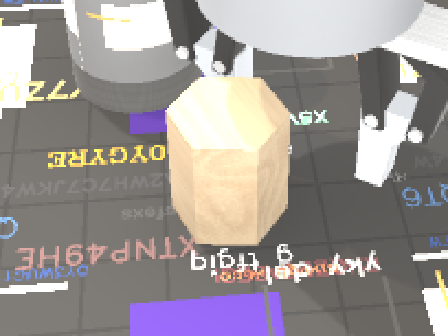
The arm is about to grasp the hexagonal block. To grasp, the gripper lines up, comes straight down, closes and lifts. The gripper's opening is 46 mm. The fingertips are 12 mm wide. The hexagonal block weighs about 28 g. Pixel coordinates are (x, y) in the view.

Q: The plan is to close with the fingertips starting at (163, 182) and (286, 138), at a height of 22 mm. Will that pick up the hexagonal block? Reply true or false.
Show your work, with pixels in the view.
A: Way in: clear.
The fingers overlap it by 23 mm from their tips.
Width at the pads: 34 mm
Once gripped, the pads press on it head-on.
Weight: about 28 g
Center of mass: (228, 161), 1 mm horizontally from the middle of where it's gripped
The pads can hold that.
Answer: true
